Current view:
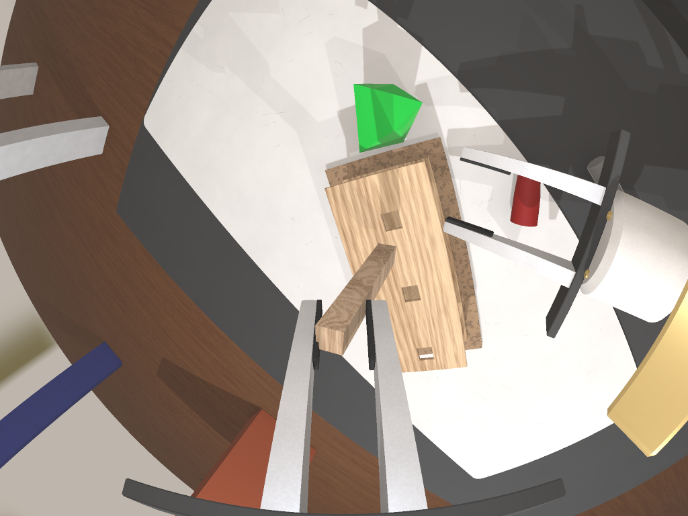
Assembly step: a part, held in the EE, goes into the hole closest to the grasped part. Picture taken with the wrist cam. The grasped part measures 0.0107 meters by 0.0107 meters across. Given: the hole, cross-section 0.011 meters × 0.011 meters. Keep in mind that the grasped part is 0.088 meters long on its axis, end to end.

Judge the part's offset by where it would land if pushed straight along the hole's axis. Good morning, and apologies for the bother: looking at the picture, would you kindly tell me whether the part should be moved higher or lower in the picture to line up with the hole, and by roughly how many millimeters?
Higher, by 15.3 mm

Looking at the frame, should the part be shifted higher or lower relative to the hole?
Higher

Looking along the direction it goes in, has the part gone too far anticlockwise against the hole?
No

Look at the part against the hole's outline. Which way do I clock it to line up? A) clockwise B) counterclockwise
B
